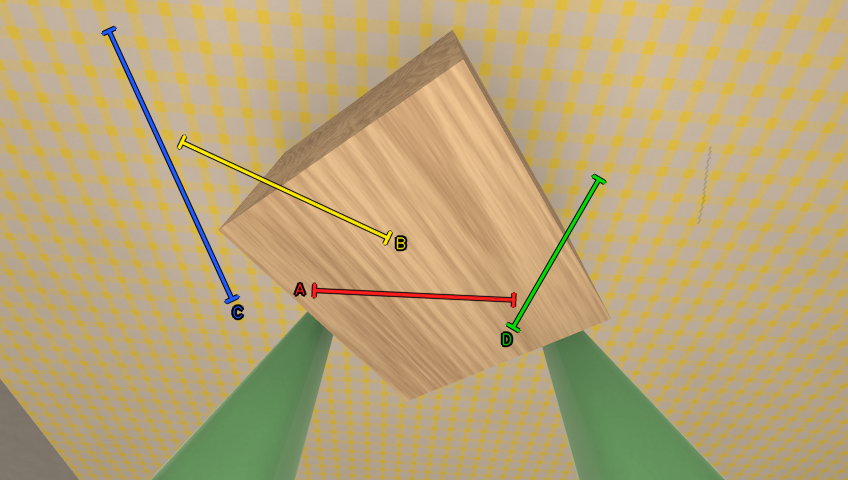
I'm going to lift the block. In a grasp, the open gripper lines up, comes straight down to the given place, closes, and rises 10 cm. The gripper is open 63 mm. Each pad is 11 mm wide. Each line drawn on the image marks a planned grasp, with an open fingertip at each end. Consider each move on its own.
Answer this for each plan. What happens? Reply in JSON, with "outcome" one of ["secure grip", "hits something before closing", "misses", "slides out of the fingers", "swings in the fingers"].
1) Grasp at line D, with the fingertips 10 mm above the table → {"outcome": "slides out of the fingers"}
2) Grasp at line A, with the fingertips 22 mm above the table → {"outcome": "hits something before closing"}
